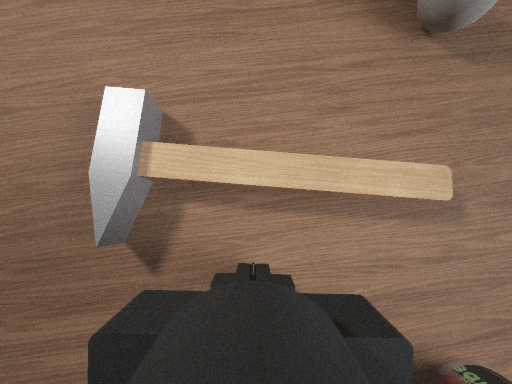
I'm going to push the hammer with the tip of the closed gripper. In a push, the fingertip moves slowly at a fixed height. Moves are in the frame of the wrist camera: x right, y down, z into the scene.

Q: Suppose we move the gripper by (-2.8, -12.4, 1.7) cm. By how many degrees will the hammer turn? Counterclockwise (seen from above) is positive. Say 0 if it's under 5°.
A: 45
